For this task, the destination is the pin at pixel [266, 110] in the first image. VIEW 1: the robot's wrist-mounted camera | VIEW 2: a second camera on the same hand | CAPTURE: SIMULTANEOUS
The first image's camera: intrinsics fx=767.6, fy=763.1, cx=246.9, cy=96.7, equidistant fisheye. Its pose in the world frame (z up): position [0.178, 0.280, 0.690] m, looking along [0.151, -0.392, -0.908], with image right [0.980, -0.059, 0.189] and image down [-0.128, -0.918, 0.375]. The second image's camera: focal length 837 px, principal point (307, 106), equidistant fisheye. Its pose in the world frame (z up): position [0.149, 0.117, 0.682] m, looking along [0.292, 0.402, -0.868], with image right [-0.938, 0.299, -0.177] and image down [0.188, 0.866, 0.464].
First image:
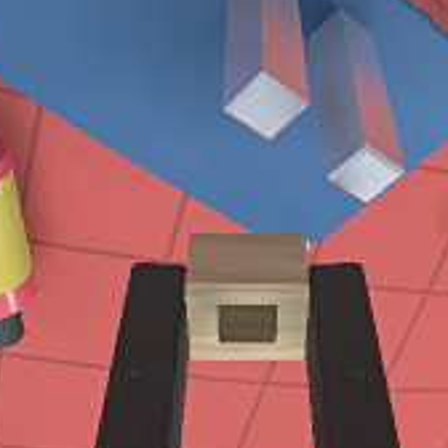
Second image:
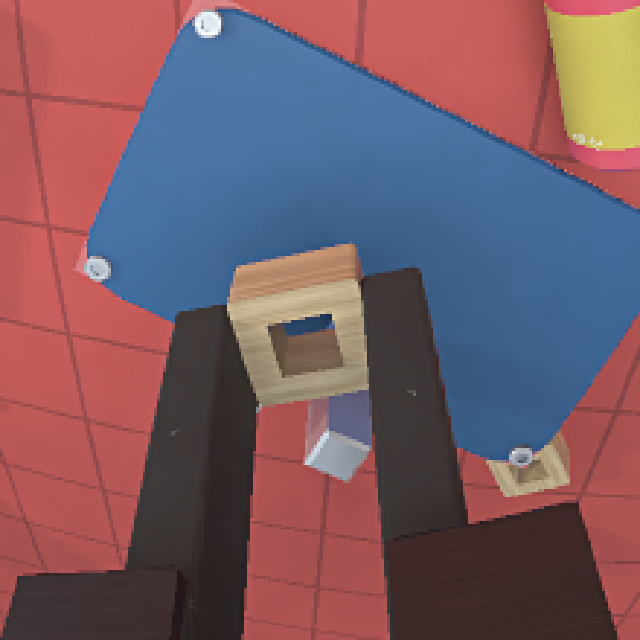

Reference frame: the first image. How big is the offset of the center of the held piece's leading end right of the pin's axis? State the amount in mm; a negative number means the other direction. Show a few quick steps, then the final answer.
Leading end at (247, 273), pin at (266, 110)
Gap along the axis ≈ 3.5 mm
Pushed straight on, it lands at (247, 259)
Its miss has a component of 20.4 px left
Scale that way ≈ 6.08 px/mm
Offset = 20.4 / 6.08 = 3.4 mm
So: -3.4

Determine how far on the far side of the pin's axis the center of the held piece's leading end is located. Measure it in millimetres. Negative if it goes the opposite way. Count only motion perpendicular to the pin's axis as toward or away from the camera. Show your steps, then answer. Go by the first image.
The first image: leading end at (247, 273), pin at (266, 110)
The second image: leading end at (308, 306), pin at (337, 458)
Let g be the gap along the axis, d the offset away from the first image's camera, and s the offset to the right in the first image
s ≈ -3.4 mm
In the first image it looks 28.9 mm out along the axis: 0.6 g + 0.8 d + 0.02 s = 28.9
In the second image it looks -24.7 mm out along the axis: 0.6 g - 0.78 d + 0.21 s = -24.7
Solving: g = 3.6 mm, d = 33.5 mm
So: 33.5

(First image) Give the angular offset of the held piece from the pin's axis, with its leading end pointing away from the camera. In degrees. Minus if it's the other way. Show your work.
Leading end at (247, 273)
10 mm back along its center line: (247, 315)
If it were straight, that would be at (247, 317)
The difference has a component of 2.5 px closer to the camera
At about 3.6 px/mm, that's 2.5 / 3.6 = 0.7 mm
Its tail end leans asin(0.7 / 10) = 4° that way, so its leading end points farther from the camera
So: 4

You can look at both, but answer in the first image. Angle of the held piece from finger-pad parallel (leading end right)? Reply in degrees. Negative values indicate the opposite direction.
0
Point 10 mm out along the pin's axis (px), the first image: (267, 152)
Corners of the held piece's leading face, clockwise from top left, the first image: (188, 232), (305, 232), (300, 310), (194, 310)
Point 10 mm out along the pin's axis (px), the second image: (336, 492)
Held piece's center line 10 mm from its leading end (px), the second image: (306, 339)
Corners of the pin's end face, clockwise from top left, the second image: (328, 436), (366, 451), (346, 480), (309, 465)
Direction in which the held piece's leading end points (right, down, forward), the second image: [0.03, -0.28, 0.96]
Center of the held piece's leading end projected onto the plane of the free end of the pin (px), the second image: (309, 297)
